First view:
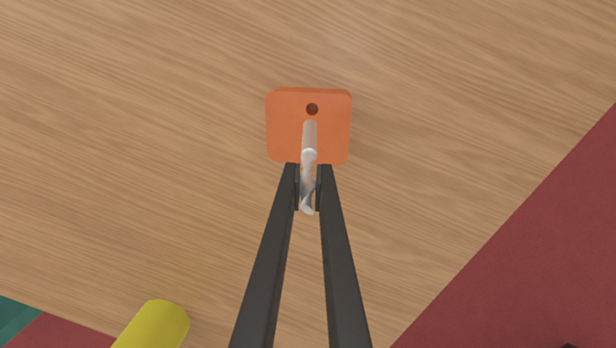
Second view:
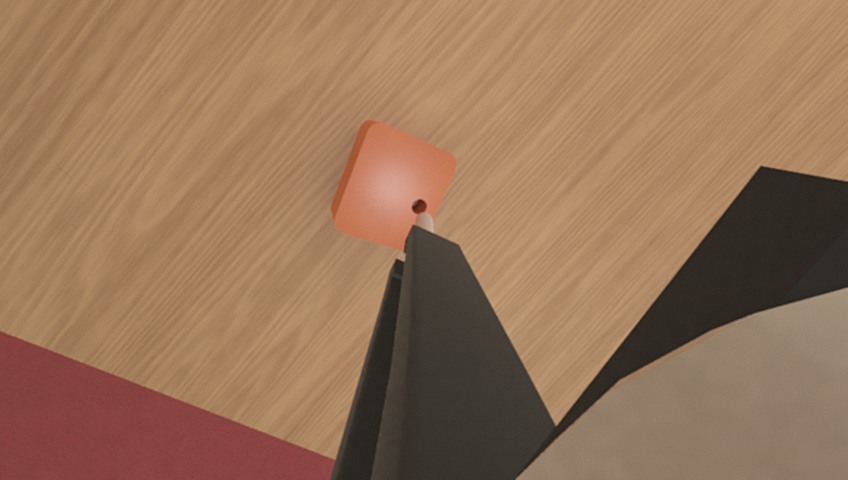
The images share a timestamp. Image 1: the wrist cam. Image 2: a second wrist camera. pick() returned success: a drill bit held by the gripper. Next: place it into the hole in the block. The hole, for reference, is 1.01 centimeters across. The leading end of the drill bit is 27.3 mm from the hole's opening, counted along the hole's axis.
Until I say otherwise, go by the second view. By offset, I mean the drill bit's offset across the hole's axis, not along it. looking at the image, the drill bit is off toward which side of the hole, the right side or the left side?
the left side
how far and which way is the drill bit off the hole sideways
5.6 mm left
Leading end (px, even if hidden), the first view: [310, 124]
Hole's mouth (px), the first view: [312, 109]
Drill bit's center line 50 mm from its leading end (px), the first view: [308, 172]
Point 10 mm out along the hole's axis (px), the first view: [310, 111]
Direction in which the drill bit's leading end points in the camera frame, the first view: [0.03, -0.66, 0.75]
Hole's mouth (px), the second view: [419, 206]
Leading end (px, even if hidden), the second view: [423, 220]
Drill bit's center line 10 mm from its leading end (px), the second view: [423, 225]
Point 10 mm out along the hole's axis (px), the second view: [424, 211]
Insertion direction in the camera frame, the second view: [-0.30, -0.35, 0.89]
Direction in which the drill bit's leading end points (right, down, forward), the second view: [0.00, -0.34, 0.94]
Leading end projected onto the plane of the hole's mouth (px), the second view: [410, 207]
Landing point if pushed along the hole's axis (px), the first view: [314, 116]
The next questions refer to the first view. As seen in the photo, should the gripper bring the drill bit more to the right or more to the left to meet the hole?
It should bring it more to the left.
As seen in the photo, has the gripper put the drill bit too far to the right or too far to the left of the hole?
It has put it too far to the right.
